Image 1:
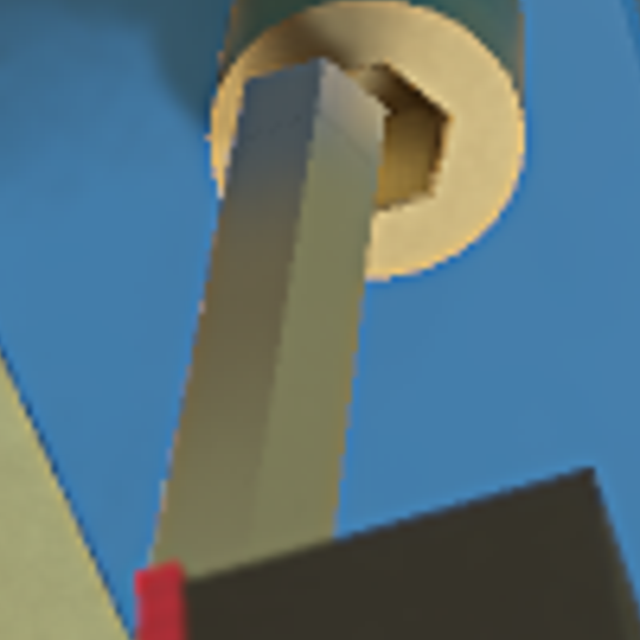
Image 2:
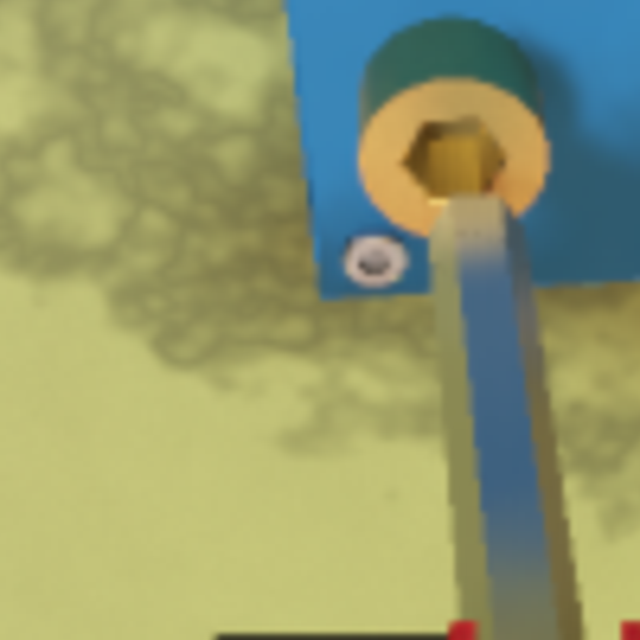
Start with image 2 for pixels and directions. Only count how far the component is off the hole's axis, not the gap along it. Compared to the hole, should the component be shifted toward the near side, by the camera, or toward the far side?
Toward the near side, 3.9 mm.
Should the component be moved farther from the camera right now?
No
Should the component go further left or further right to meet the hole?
left
